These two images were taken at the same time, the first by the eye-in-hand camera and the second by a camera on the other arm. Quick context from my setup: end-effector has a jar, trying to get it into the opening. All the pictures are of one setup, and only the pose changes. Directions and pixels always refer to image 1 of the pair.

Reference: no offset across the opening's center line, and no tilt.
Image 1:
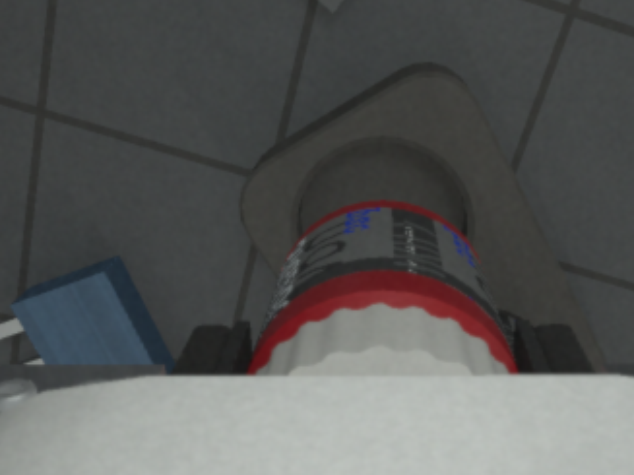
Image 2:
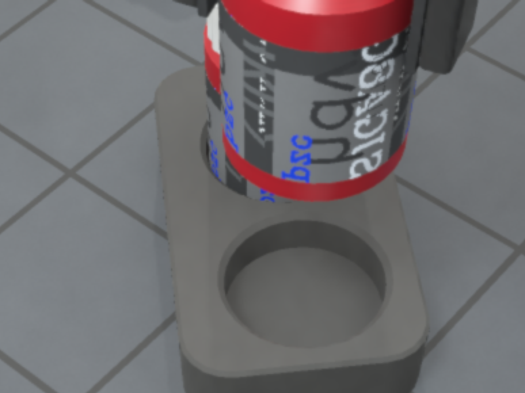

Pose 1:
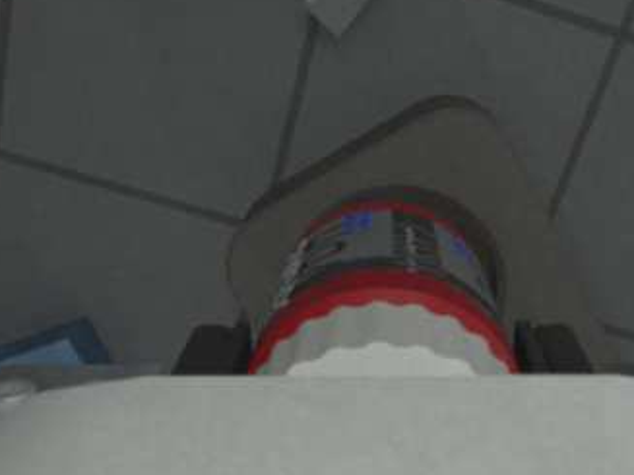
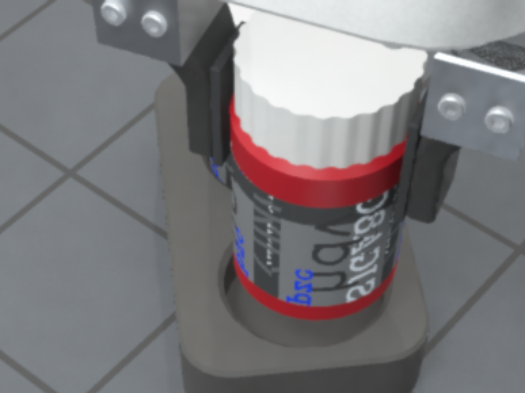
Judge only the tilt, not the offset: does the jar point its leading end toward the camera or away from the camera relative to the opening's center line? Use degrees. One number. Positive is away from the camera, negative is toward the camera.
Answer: 0
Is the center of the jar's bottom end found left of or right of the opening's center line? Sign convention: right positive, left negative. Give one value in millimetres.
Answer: -2.6
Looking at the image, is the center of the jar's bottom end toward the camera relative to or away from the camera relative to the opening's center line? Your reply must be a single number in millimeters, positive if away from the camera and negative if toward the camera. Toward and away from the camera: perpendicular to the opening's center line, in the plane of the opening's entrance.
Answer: -1.9
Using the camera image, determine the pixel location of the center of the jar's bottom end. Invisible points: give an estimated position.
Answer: x=382, y=302
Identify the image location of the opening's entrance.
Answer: x=396, y=294
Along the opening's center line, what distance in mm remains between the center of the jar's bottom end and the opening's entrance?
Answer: 9.0 mm

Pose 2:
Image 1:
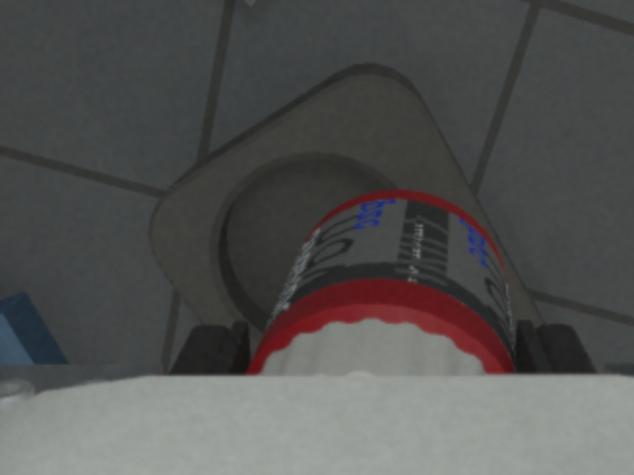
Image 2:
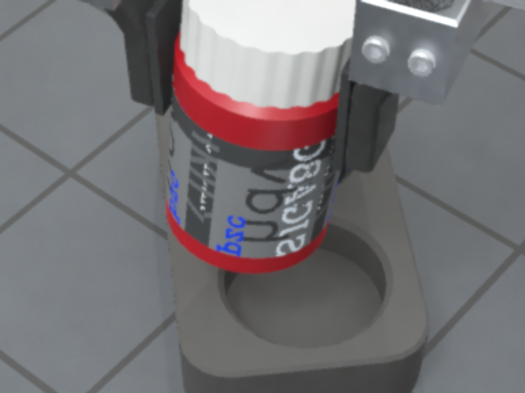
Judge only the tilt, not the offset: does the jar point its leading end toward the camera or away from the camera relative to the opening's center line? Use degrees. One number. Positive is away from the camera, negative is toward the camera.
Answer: -5
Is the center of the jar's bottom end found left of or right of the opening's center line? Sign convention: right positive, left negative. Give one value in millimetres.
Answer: +15.4
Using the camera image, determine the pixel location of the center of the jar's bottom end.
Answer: x=399, y=288
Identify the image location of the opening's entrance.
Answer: x=318, y=262
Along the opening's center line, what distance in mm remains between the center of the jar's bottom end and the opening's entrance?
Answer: 13.2 mm

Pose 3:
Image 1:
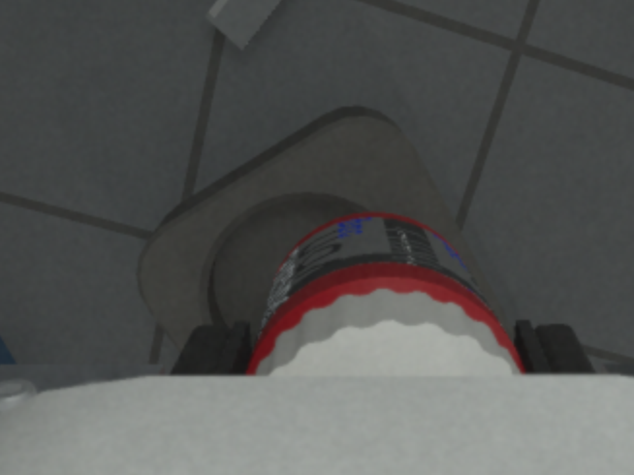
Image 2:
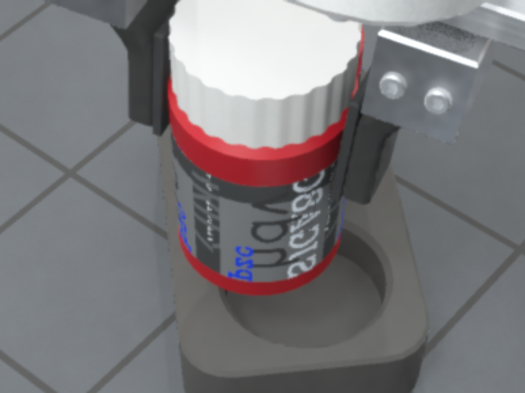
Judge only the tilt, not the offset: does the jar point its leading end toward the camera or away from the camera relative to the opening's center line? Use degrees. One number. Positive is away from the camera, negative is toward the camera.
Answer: +2
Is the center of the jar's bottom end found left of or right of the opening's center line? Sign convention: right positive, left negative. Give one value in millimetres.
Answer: +11.5
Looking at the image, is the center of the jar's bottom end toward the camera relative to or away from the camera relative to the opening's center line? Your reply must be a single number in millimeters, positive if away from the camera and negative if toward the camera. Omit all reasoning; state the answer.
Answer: -0.3
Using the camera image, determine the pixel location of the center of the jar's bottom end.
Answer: x=372, y=313
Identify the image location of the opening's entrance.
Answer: x=309, y=301
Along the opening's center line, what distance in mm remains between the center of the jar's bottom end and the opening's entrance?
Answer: 10.8 mm

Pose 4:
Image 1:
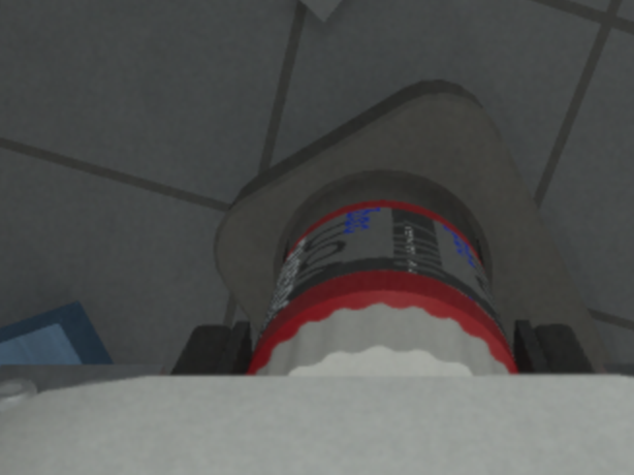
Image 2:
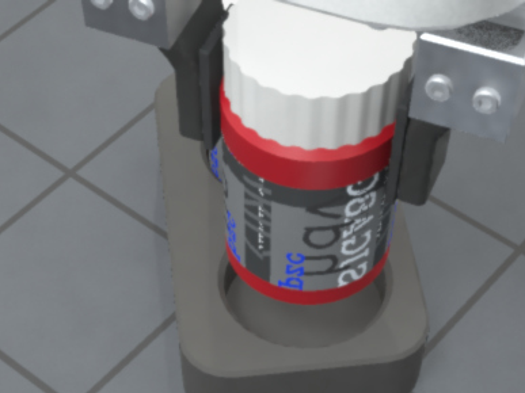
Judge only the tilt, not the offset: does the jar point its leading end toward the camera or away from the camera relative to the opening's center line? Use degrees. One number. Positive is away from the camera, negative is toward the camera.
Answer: 0
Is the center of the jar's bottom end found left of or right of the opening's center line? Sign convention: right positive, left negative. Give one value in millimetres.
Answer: -0.1
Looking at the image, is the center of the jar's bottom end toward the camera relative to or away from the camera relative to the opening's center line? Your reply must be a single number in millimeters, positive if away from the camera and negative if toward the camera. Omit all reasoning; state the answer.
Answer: -0.2
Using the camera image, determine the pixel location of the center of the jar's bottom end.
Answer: x=382, y=300
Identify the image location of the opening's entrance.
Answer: x=382, y=279
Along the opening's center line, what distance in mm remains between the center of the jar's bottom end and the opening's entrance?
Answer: 11.2 mm
